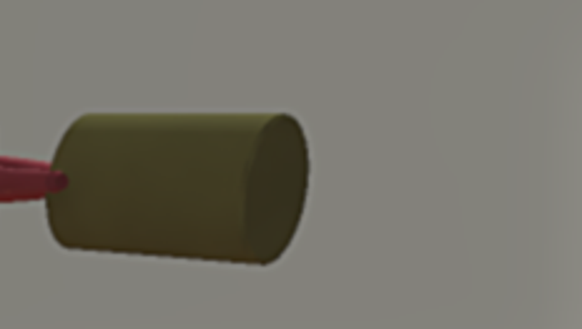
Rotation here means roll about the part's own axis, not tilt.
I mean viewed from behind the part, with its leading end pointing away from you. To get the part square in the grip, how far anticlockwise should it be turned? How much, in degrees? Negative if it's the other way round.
-13
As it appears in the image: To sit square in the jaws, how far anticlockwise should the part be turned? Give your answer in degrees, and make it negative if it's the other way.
13
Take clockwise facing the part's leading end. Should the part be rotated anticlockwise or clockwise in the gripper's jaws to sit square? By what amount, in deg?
Anticlockwise, 13°
